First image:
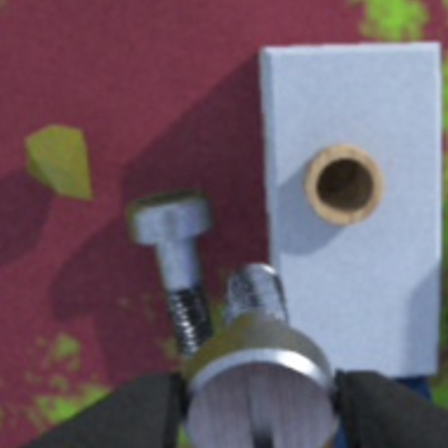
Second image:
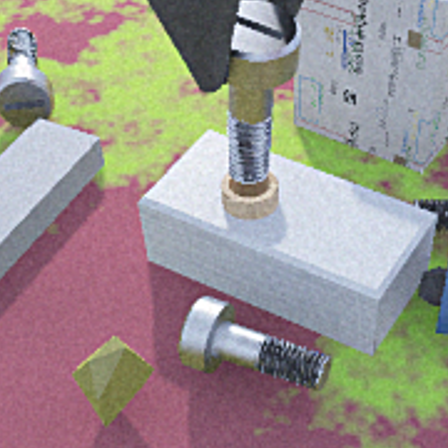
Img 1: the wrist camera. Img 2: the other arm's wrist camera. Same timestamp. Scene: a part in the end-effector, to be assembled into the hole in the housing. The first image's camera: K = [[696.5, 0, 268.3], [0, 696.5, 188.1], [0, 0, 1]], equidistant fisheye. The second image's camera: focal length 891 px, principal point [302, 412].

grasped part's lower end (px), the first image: [254, 289]
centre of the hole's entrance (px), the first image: [344, 186]
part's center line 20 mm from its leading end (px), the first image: [256, 338]
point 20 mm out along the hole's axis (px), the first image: [359, 205]
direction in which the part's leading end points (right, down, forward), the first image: [-0.04, -0.29, 0.96]
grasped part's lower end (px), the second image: [247, 170]
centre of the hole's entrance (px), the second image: [249, 183]
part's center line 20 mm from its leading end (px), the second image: [250, 111]
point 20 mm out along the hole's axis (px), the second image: [247, 131]
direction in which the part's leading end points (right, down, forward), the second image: [-0.08, 0.54, 0.84]
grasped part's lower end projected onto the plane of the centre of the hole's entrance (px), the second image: [251, 242]
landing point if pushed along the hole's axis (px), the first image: [251, 251]
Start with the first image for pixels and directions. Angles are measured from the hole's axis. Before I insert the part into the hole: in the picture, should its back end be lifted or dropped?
Lifted
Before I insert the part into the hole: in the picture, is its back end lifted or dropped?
Dropped
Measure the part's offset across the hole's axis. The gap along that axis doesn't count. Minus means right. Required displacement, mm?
-21.9 mm
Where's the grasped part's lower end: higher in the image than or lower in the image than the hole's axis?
lower
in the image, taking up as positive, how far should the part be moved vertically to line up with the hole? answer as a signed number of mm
+15.3 mm
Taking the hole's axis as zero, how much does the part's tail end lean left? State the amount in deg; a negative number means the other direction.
0
